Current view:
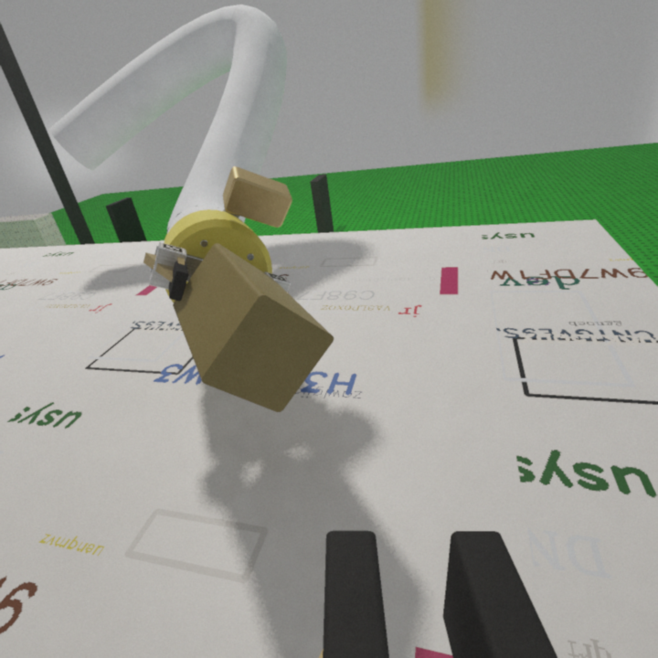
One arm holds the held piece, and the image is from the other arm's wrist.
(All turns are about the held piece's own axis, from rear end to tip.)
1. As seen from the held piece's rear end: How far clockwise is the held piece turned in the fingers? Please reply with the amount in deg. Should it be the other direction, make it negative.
-18
